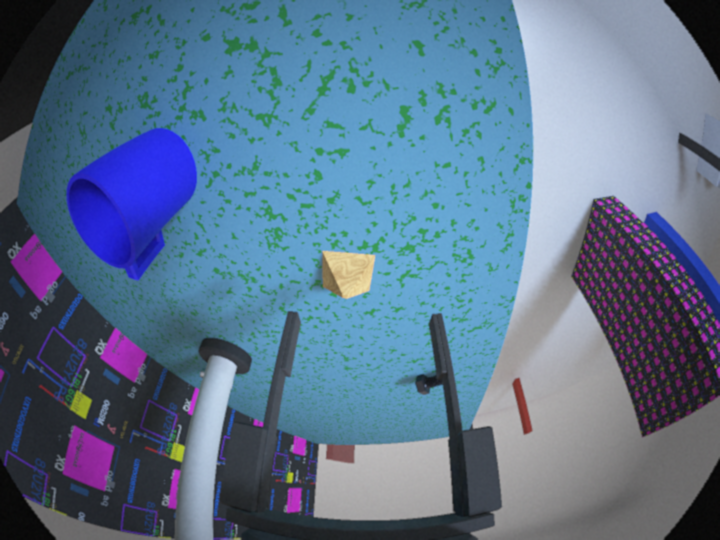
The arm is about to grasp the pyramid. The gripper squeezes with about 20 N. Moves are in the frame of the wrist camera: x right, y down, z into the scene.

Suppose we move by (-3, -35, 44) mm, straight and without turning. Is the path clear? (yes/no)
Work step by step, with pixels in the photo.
Path of the gripper's tip: (364, 318) to (359, 256)
Height above the table: 84 mm to 27 mm
Nothing is in the way.
Answer: yes

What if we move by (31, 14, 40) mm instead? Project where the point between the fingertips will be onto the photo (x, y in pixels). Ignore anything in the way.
(407, 327)

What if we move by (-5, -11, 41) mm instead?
(356, 291)

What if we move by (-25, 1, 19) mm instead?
(323, 313)

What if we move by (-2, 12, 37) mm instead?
(360, 326)
